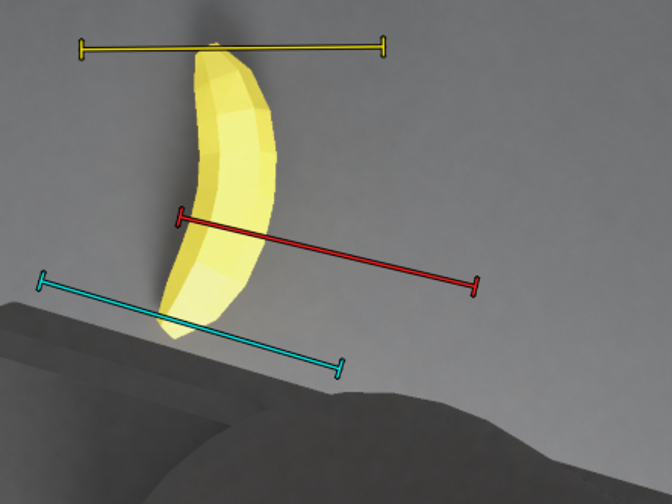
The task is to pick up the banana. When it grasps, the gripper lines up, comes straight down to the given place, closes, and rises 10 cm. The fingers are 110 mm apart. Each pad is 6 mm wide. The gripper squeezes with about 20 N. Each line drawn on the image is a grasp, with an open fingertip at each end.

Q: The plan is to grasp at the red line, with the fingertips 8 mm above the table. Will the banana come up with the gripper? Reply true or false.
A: true
